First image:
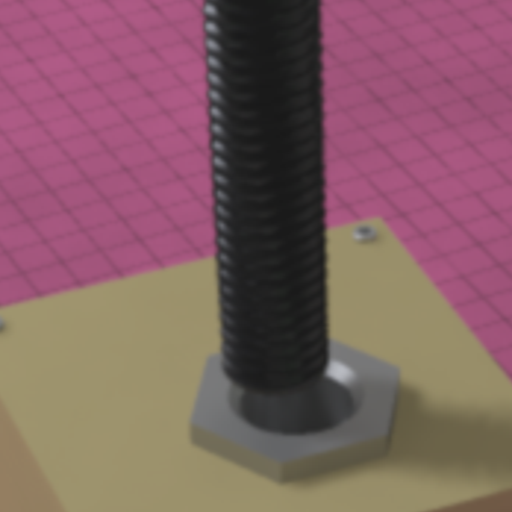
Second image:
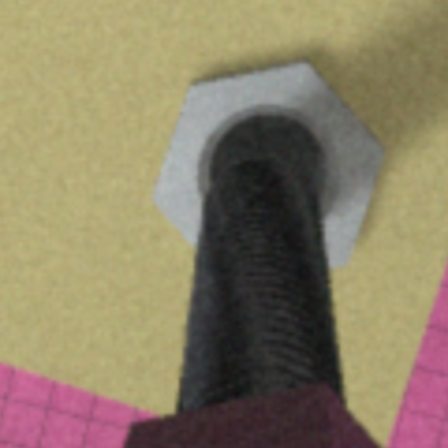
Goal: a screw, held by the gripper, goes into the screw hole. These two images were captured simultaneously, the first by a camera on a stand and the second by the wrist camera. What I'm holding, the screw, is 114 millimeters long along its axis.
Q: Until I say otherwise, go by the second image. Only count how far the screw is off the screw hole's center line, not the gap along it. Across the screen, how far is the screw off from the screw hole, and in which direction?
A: 1.2 mm to the left
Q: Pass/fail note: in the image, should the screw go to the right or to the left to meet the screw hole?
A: To the right
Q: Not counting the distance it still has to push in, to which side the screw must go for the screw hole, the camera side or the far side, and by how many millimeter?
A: To the camera side, 3.5 mm.
